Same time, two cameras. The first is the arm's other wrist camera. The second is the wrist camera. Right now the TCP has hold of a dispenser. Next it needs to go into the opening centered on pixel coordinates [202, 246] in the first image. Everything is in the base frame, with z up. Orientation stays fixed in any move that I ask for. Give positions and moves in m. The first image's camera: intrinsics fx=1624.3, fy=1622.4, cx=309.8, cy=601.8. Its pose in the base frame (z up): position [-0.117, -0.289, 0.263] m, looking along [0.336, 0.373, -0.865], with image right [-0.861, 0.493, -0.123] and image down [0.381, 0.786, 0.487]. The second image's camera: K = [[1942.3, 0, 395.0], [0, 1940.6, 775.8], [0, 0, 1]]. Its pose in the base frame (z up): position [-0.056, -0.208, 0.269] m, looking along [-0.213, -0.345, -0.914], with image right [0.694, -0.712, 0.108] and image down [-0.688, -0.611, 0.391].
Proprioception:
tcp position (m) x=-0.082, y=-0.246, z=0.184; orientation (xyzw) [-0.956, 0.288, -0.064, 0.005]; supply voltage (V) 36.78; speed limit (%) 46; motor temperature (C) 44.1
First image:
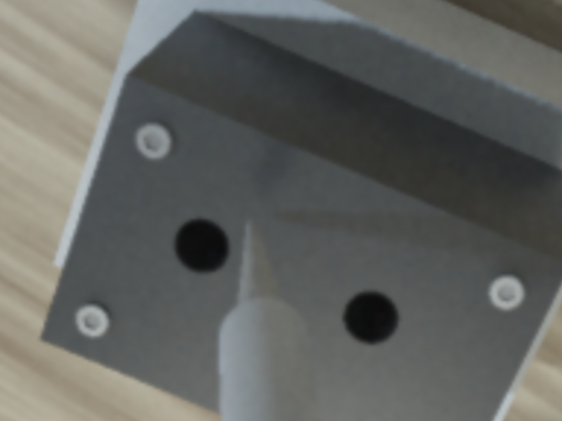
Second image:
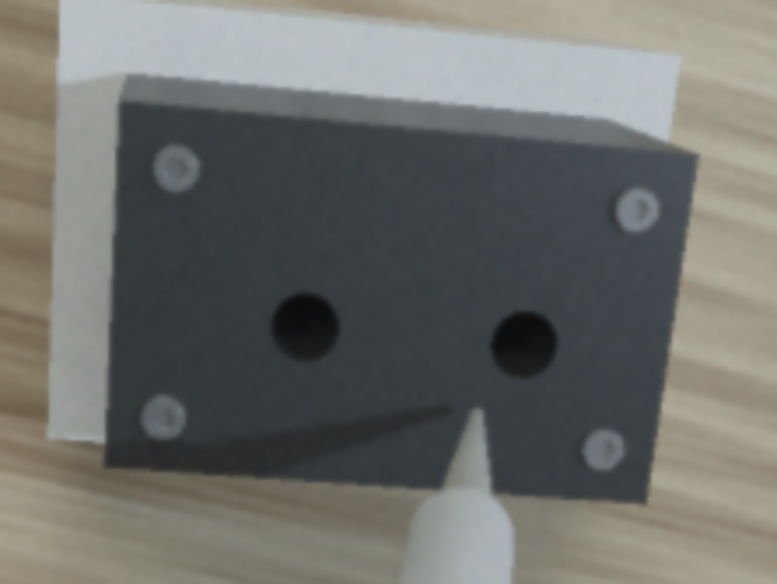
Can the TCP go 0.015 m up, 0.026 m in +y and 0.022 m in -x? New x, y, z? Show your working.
Now at x=-0.082, y=-0.246, z=0.184
Move by x=-0.022, y=0.026, z=0.015
x: -0.082 - 0.022 = -0.104
y: -0.246 + 0.026 = -0.220
z: 0.184 + 0.015 = 0.199
So: x=-0.104, y=-0.220, z=0.199
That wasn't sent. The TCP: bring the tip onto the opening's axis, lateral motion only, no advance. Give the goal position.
x=-0.074, y=-0.246, z=0.184
